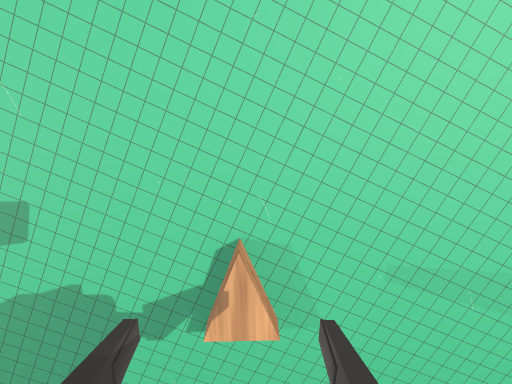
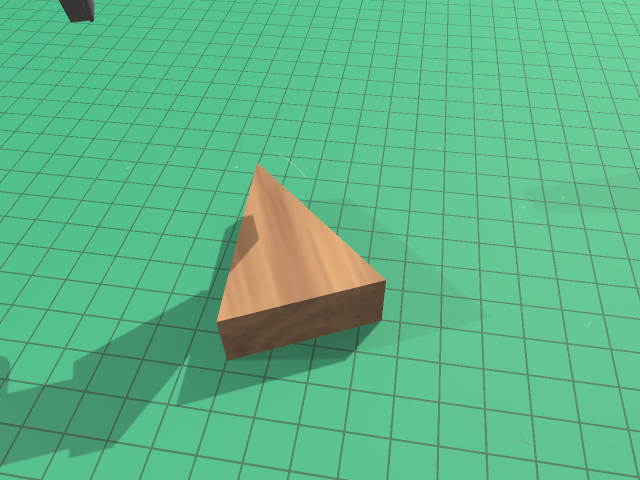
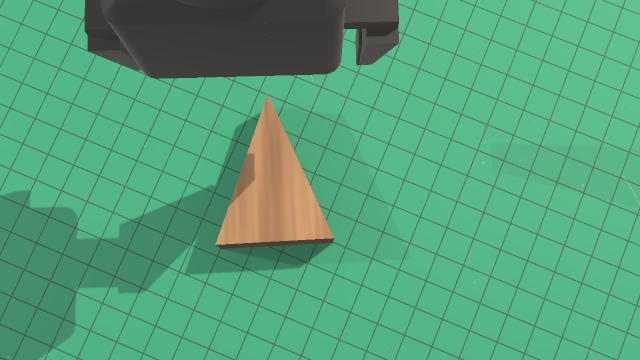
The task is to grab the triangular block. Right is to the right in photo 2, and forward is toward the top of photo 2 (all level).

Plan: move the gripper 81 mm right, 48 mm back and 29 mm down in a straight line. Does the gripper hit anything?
No.
